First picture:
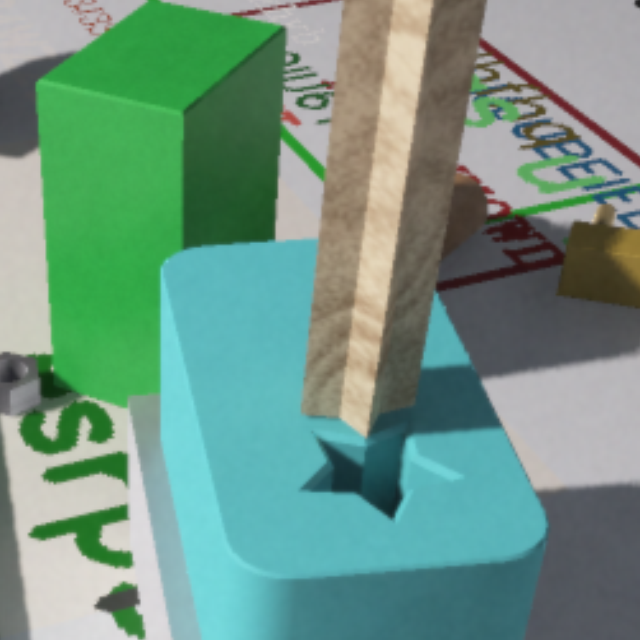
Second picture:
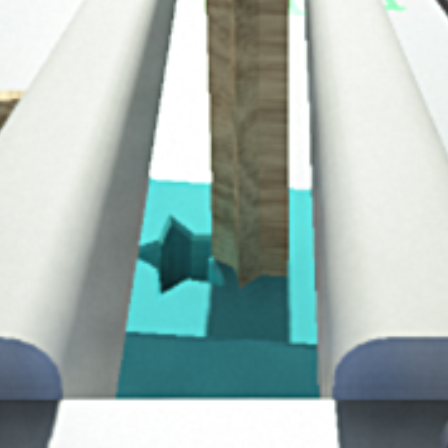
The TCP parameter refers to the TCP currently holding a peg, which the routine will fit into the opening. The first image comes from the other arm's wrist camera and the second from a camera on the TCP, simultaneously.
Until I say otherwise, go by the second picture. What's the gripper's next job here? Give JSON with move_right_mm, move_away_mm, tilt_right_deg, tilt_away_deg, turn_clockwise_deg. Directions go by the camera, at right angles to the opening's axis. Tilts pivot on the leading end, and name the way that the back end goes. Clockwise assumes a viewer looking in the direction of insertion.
{"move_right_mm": -14.1, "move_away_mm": 0.0, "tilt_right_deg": 5, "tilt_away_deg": 0, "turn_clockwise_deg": 0}
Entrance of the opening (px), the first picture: (375, 466)
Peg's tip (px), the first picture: (353, 397)
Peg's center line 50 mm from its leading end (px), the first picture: (400, 54)
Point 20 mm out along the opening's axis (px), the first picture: (392, 336)
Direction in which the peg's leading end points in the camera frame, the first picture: [0.02, 0.67, 0.74]
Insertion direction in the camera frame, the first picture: [0.03, 0.73, 0.68]
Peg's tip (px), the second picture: (254, 257)
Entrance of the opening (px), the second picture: (181, 255)
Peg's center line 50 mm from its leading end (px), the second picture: (251, 36)
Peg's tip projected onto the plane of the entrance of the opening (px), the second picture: (254, 261)
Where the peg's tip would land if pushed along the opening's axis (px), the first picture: (352, 403)
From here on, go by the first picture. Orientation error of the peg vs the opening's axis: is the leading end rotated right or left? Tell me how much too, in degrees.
Left, 1°
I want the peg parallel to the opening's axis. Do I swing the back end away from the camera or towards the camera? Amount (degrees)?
Away, 5°
